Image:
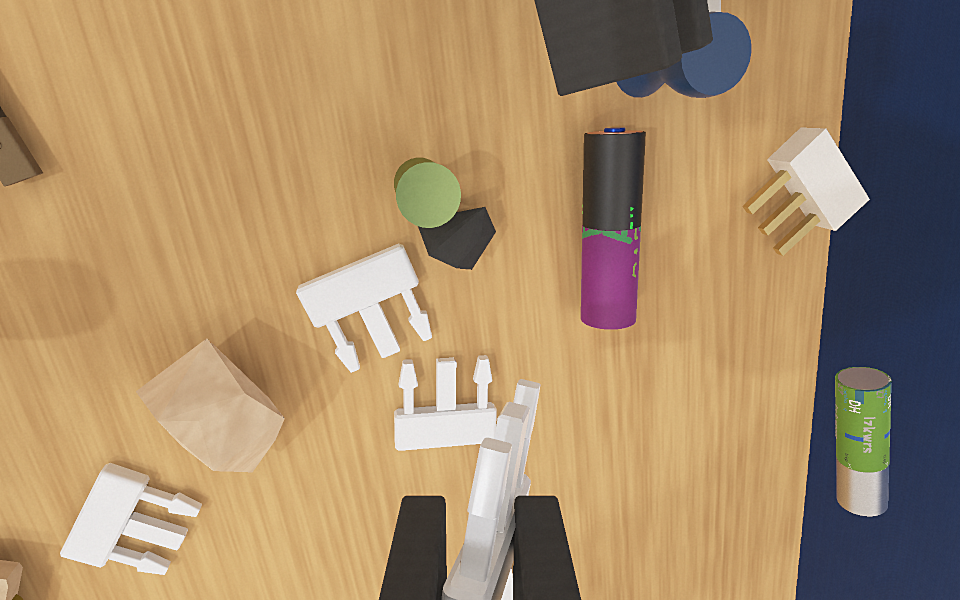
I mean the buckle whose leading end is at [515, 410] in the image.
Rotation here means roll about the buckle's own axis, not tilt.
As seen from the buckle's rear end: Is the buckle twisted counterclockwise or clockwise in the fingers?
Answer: counterclockwise

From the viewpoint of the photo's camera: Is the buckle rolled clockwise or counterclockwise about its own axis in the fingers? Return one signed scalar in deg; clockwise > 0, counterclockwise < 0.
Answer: 14
